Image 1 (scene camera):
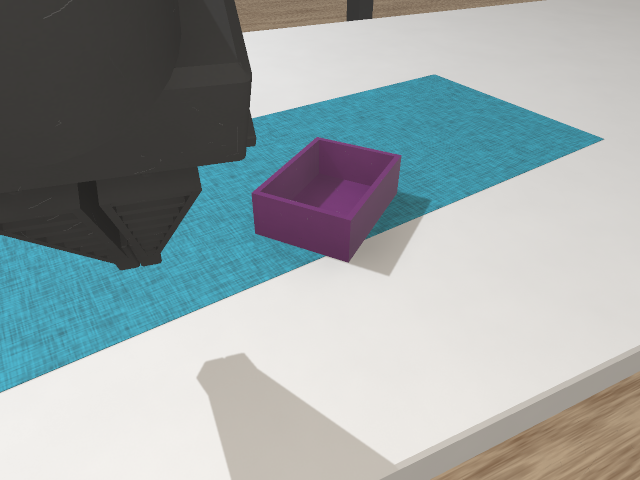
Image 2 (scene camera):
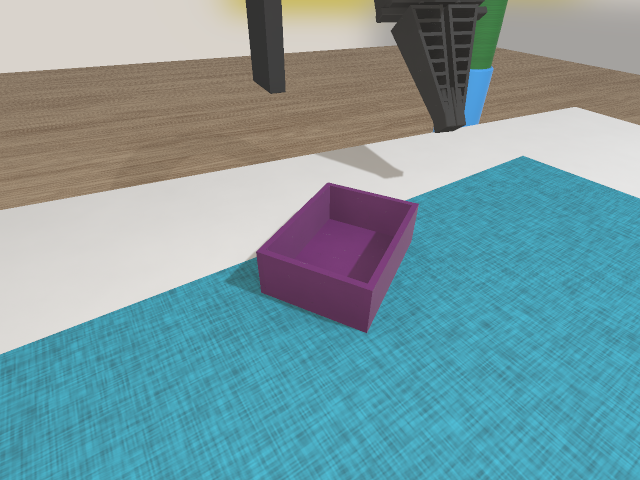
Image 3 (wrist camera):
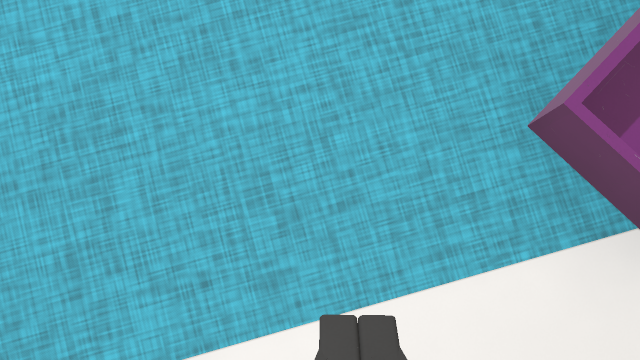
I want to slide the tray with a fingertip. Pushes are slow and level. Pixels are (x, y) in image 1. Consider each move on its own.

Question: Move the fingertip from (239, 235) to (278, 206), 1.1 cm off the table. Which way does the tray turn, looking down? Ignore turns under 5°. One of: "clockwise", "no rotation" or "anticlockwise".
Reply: clockwise

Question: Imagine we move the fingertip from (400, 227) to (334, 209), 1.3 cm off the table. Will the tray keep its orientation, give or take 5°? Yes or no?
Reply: No

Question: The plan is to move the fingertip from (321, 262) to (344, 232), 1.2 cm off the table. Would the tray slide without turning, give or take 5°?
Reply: No

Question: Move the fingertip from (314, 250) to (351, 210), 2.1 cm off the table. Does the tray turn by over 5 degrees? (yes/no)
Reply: yes

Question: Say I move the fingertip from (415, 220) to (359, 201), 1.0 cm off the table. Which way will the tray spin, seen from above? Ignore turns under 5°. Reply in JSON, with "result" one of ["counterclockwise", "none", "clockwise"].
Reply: {"result": "counterclockwise"}

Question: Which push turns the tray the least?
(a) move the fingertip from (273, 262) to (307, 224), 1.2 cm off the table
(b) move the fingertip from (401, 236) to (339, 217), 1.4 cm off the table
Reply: (a)
